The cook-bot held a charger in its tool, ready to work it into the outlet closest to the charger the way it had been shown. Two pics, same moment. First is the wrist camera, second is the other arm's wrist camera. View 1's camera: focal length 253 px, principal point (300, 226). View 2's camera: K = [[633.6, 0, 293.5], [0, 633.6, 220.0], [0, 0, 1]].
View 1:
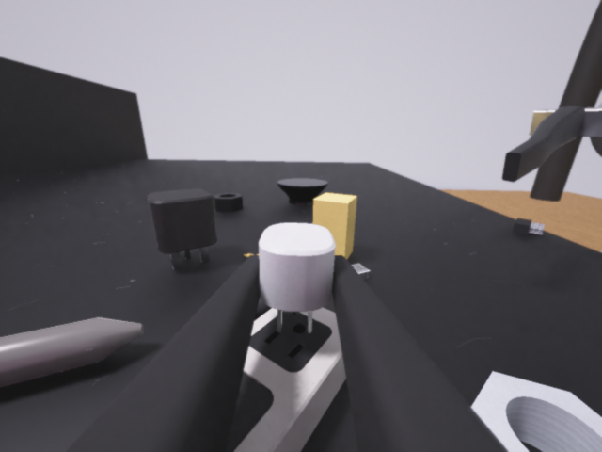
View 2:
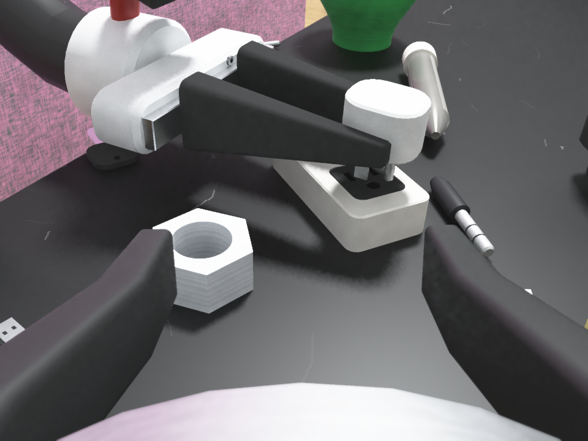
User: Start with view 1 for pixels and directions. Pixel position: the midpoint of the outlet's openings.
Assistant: (291, 335)

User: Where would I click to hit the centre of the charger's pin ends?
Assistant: (294, 320)

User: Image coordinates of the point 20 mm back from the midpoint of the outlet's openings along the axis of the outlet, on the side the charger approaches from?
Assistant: (291, 296)

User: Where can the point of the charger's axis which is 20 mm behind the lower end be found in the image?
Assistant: (296, 280)

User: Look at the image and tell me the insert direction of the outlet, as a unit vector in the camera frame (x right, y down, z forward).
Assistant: [-0.01, 0.95, 0.32]

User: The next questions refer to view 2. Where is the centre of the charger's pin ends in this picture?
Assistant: (376, 175)

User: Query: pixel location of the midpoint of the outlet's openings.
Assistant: (366, 178)

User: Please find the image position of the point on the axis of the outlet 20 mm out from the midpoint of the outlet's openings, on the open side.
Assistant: (371, 141)

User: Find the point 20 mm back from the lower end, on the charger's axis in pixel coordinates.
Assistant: (382, 137)

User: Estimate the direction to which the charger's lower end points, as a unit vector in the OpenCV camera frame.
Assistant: [-0.05, 0.79, 0.62]

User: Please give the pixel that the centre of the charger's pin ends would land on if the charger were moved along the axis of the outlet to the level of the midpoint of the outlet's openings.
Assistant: (375, 183)

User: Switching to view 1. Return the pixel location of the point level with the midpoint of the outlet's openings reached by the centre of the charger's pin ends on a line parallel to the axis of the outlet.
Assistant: (294, 328)

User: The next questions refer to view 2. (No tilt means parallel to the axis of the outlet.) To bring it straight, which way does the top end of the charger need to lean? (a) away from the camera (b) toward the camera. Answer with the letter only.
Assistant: a

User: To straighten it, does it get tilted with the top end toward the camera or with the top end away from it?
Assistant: Top away

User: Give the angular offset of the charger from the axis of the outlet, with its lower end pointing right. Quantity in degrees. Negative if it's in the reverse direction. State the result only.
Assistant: -1

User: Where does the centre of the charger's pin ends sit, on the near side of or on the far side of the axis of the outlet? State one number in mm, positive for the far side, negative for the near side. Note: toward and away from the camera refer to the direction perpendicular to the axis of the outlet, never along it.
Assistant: -2.9

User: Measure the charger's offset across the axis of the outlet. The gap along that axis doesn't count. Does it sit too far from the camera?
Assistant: No.

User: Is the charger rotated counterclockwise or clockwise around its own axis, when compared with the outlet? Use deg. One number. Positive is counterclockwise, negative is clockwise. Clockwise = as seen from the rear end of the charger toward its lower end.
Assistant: 36

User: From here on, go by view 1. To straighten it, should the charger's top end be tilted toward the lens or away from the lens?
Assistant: Toward the lens, 2 degrees.
